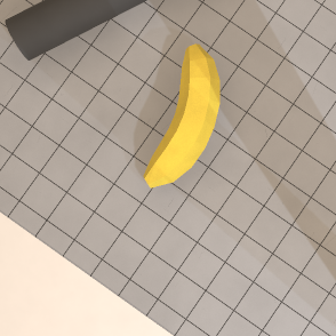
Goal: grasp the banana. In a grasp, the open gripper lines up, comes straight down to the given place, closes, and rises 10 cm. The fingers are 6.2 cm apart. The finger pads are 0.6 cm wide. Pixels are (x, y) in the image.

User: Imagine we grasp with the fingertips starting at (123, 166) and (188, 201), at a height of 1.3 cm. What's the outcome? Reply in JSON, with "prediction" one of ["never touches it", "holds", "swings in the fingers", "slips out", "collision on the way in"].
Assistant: {"prediction": "slips out"}
